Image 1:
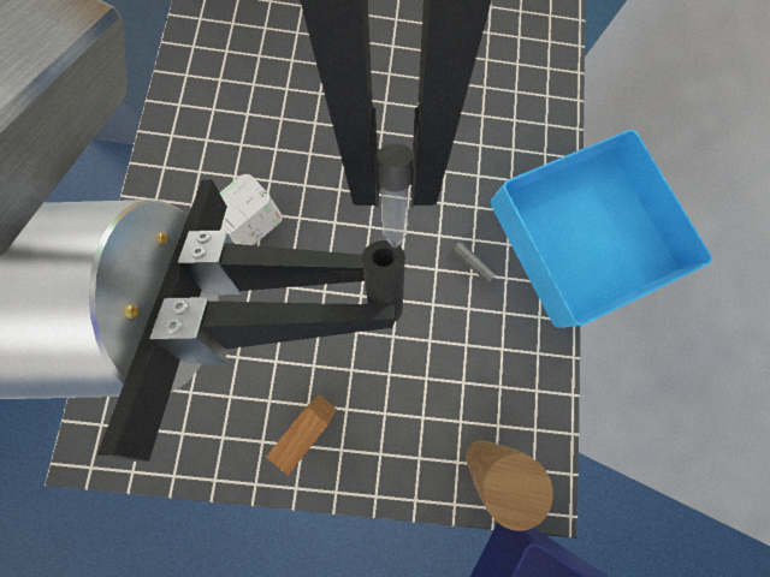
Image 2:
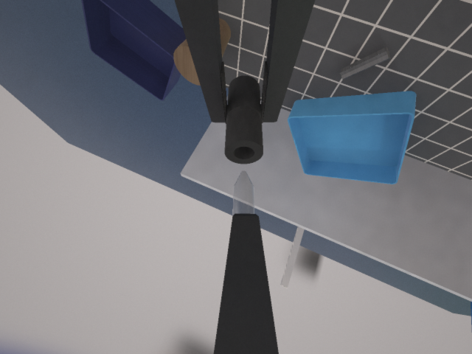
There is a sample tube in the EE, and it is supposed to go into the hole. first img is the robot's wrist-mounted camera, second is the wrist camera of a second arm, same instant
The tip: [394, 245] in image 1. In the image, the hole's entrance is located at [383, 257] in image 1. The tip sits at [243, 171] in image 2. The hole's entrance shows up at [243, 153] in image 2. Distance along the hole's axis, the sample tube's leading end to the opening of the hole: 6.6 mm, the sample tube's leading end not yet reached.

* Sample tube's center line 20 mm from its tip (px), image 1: [394, 204]
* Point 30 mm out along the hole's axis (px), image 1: [381, 195]
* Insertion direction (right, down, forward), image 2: [0.02, -0.86, 0.51]
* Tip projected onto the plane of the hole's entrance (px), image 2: [243, 158]
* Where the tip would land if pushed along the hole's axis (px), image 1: [394, 256]
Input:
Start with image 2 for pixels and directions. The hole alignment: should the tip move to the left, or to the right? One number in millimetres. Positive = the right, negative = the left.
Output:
0
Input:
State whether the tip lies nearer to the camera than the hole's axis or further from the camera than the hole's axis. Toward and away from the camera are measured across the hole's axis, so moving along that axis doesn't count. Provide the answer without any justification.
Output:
Further
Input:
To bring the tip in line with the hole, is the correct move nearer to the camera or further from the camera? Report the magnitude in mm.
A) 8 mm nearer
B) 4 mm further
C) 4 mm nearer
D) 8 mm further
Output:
C
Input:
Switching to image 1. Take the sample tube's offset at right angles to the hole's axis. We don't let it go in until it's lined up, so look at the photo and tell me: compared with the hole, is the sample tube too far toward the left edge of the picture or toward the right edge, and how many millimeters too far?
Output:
Toward the right edge, 4 mm
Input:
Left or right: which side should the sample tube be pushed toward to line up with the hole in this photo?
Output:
left
